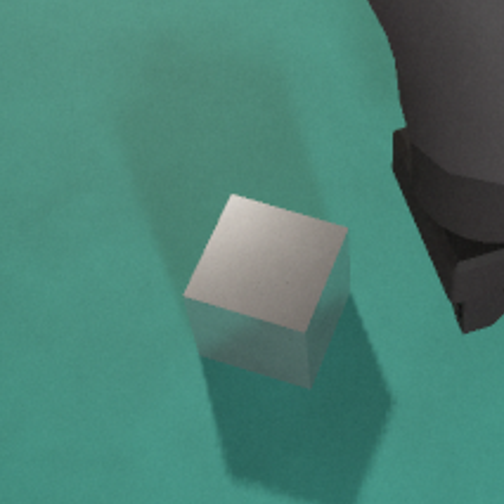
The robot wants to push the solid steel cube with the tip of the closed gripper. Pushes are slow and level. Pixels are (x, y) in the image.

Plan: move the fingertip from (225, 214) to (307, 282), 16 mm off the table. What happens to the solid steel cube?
It slides, and turns clockwise by about 40° (seen from above).
